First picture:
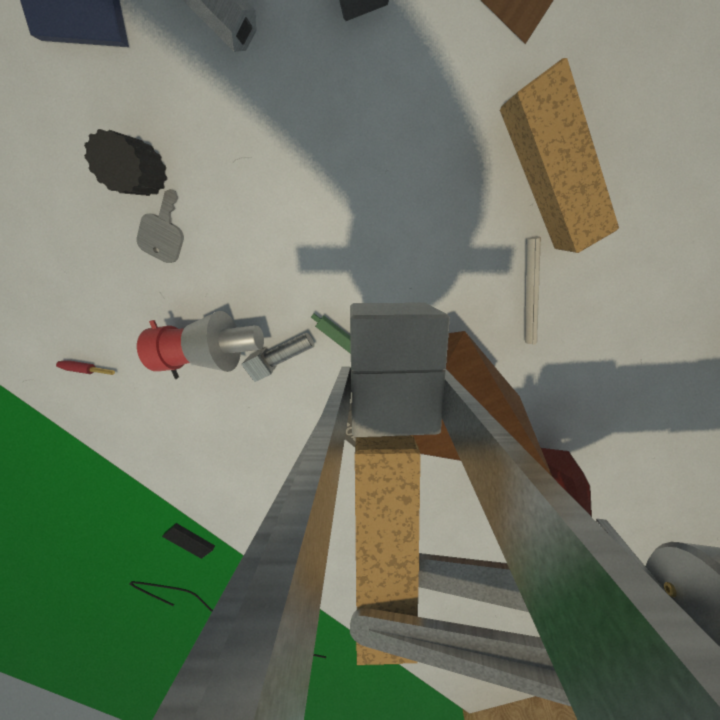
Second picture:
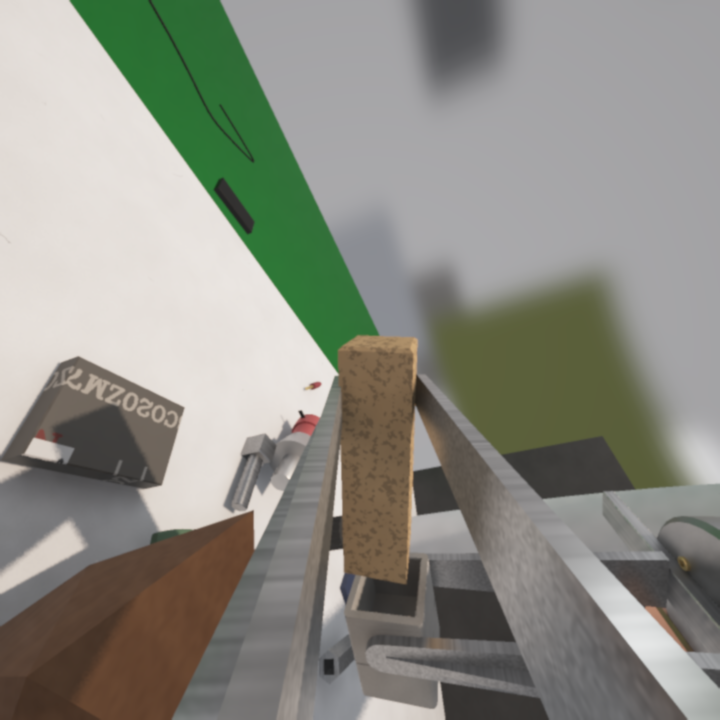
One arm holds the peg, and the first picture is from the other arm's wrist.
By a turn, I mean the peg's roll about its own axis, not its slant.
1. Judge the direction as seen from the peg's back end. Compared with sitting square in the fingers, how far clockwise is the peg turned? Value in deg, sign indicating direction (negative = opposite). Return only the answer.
14

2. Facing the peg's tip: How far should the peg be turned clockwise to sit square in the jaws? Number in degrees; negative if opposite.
14
